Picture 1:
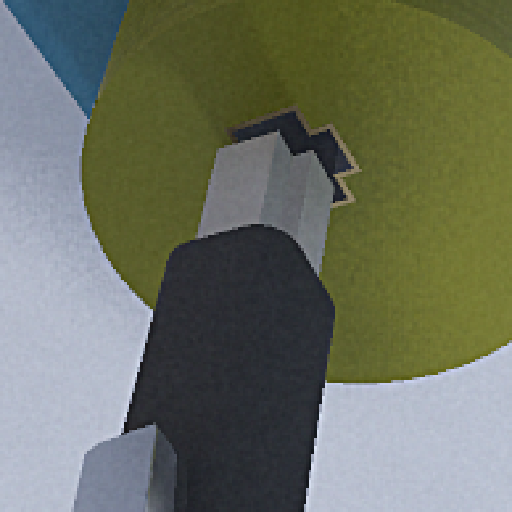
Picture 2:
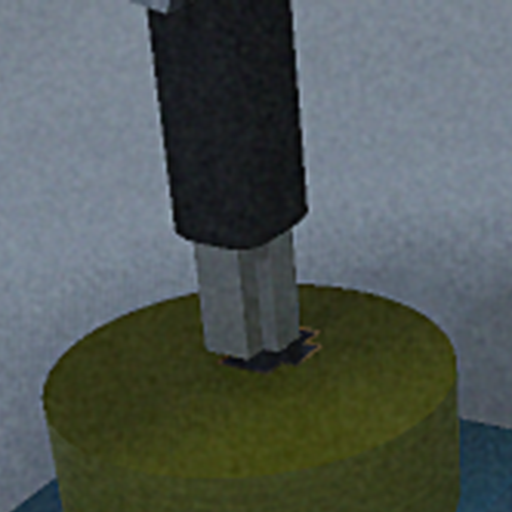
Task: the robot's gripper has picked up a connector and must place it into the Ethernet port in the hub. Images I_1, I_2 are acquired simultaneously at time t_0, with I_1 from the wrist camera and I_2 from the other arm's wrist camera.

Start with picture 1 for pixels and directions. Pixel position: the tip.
(274, 181)
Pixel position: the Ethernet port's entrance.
(290, 165)
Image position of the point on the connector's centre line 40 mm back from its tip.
(209, 491)
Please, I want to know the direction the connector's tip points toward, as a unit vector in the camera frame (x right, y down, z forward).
[0.13, -0.73, 0.67]
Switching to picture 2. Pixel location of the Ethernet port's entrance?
(269, 347)
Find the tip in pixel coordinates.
(253, 337)
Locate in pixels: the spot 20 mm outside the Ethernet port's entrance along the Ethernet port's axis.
(253, 196)
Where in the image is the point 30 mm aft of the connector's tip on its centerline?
(229, 101)
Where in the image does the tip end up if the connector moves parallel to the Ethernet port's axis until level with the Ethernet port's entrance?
(254, 346)
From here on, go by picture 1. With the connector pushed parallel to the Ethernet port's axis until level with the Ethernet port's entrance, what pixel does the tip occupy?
(275, 173)
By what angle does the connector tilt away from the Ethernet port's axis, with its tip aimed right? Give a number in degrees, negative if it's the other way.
0
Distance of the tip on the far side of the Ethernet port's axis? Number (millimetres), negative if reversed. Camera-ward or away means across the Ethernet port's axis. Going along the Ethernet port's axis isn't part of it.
1.5
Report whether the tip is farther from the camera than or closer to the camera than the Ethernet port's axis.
Farther
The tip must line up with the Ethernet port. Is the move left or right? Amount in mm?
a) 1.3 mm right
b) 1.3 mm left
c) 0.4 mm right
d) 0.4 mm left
a
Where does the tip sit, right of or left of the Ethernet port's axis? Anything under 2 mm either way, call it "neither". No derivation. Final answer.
neither
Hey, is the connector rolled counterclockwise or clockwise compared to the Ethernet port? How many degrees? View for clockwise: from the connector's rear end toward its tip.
Clockwise, 2 degrees
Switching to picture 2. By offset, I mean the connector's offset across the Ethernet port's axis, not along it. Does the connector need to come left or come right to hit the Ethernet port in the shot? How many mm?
Right, 1.8 mm
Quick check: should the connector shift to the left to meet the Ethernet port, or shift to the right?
It should shift to the right.
